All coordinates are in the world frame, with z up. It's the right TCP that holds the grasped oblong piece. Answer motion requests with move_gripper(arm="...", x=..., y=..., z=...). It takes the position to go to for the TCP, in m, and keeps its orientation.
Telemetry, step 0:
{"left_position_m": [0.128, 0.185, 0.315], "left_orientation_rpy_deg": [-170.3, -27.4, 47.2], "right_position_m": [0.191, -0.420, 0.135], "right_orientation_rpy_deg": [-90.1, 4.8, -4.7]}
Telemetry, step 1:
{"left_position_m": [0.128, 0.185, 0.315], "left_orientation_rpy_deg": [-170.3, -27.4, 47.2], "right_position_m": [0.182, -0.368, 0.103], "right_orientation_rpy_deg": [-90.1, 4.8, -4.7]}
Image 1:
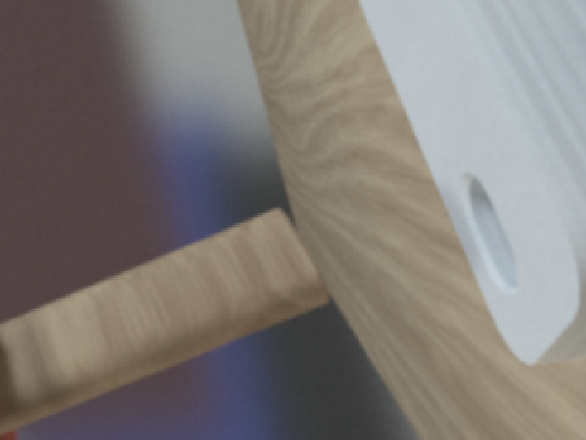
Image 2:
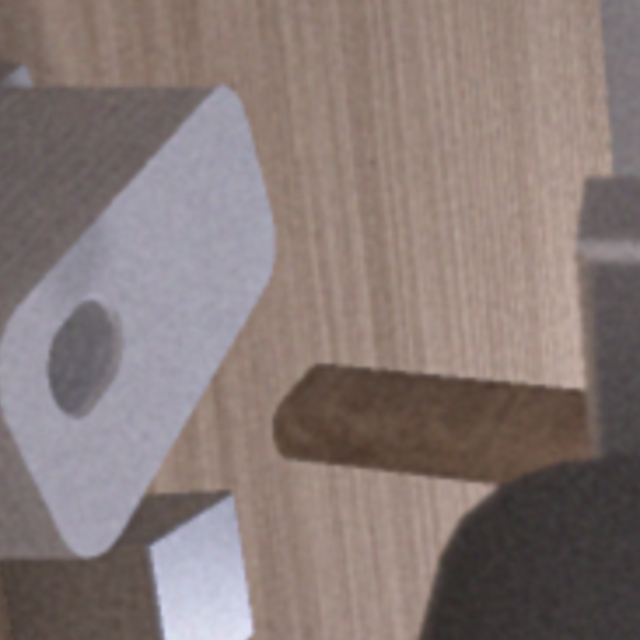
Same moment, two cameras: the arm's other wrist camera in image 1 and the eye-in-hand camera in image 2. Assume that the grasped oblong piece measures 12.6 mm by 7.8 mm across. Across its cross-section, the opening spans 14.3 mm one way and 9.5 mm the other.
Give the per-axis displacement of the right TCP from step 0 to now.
[-0.009, 0.052, -0.032]
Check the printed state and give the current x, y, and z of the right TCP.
[0.182, -0.368, 0.103]
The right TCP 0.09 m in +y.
move_gripper(arm="right", x=0.182, y=-0.278, z=0.103)
